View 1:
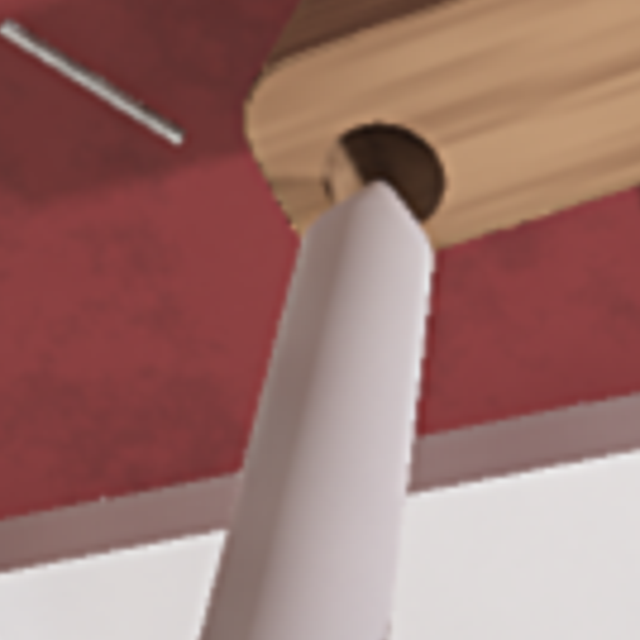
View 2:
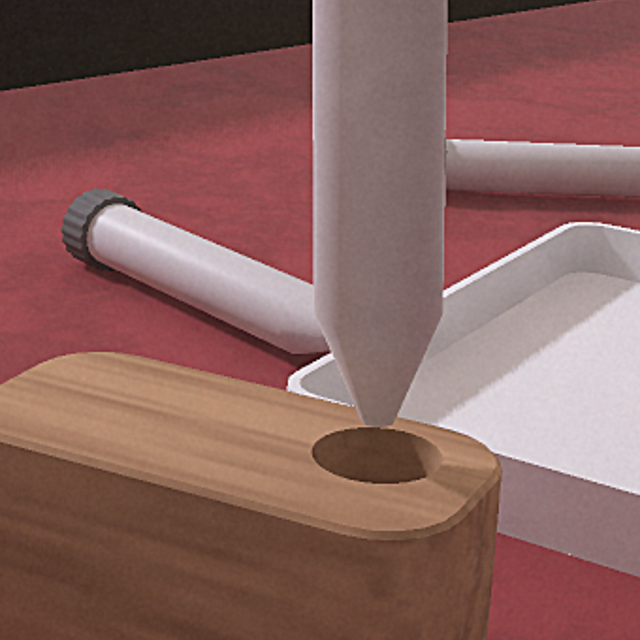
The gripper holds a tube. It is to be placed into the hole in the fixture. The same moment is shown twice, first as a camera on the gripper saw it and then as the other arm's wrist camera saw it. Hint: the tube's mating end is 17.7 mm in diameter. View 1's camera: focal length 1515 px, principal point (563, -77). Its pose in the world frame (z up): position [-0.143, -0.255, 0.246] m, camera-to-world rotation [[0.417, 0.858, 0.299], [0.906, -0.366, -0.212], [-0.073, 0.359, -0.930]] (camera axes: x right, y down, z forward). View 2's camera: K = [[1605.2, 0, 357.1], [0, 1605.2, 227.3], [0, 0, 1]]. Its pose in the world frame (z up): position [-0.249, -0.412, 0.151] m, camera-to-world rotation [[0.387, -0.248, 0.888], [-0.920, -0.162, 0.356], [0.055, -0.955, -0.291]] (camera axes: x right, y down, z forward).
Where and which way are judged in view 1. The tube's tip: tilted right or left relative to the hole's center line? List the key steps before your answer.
Tip at (377, 195)
50 mm back along its center line: (333, 431)
If it were straight, that would be at (294, 428)
The difference has a component of 37.8 px right
At about 8.88 px/mm, that's 37.8 / 8.88 = 4.3 mm
Its tail end leans asin(4.3 / 50) = 5° that way, so its tip points left
Answer: Left
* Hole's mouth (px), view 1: (383, 178)
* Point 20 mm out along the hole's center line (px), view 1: (356, 255)
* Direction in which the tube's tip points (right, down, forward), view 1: [-0.02, -0.37, 0.93]
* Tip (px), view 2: (378, 421)
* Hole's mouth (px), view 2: (377, 454)
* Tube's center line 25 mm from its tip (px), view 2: (378, 247)
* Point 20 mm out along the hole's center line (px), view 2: (385, 320)
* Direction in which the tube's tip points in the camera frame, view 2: [0.00, 0.97, 0.22]
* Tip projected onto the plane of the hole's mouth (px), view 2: (376, 454)
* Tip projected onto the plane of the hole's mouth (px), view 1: (383, 177)
